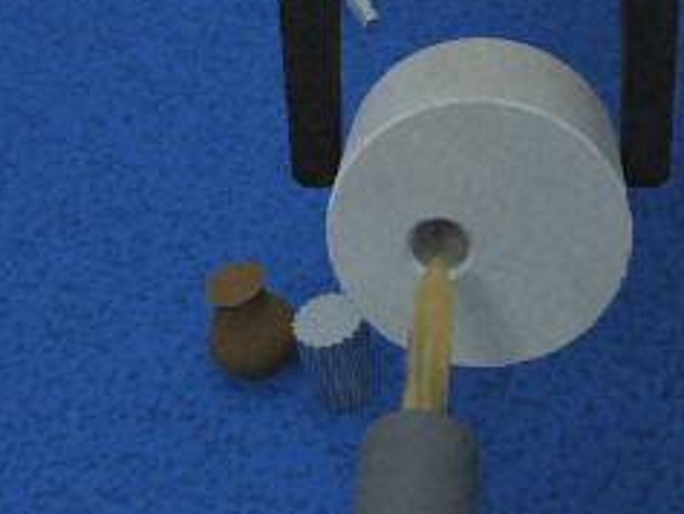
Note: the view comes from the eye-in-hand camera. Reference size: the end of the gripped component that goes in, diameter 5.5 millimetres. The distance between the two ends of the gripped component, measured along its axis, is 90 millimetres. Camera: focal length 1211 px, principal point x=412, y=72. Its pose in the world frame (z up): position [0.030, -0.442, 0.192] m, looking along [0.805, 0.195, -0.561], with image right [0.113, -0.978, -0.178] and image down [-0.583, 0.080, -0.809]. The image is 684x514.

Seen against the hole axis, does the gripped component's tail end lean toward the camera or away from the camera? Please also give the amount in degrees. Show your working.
Tip at x=438, y=253
30 mm back along its center line: x=422, y=420
If it were straight, that would be at x=422, y=386
The difference has a component of 35.5 px away from the camera
At about 7.25 px/mm, that's 35.5 / 7.25 = 4.9 mm
Its tail end leans asin(4.9 / 30) = 9° that way, so its tip points toward the camera
So: 9° away

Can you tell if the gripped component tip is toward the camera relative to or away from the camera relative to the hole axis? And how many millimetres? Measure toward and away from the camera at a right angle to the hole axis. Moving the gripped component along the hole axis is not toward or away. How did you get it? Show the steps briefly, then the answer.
Tip at x=438, y=253, hole at x=439, y=249
Gap along the axis ≈ 4.1 mm
Pushed straight in, it lands at x=439, y=238
Its miss has a component of 10.2 px toward the camera
Scale that way ≈ 6.28 px/mm
Offset = 10.2 / 6.28 = 1.6 mm
So: 1.6 mm toward

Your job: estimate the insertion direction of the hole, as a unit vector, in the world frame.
[0.97, 0.08, -0.24]

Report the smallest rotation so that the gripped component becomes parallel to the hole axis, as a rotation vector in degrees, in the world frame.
[0, 9, 2]

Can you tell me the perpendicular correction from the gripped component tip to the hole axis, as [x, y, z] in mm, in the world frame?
[-0.4, 0.2, -1.6]
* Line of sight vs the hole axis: 30°
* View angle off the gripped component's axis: 39°
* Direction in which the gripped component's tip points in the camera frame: [0.08, -0.51, 0.86]
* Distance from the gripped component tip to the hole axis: 1.6 mm
